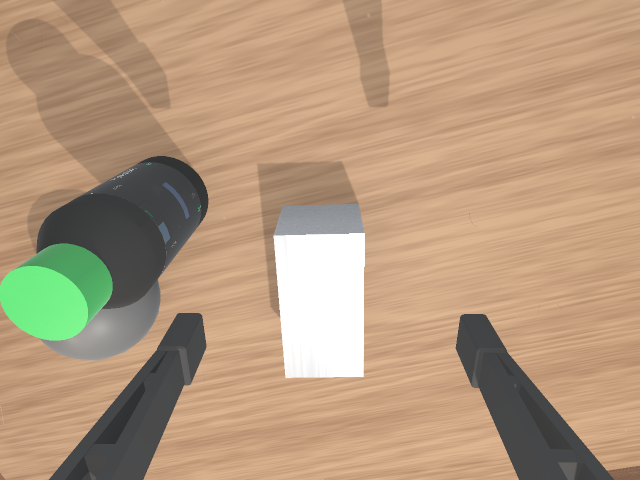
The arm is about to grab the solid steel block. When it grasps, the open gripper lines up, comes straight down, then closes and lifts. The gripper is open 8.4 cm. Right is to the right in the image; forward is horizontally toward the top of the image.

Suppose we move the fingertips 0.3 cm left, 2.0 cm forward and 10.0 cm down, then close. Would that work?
No

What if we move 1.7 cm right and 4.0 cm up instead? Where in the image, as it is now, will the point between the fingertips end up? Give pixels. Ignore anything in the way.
(397, 429)

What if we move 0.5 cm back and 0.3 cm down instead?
(330, 338)

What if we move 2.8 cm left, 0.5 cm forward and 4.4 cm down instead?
(264, 258)
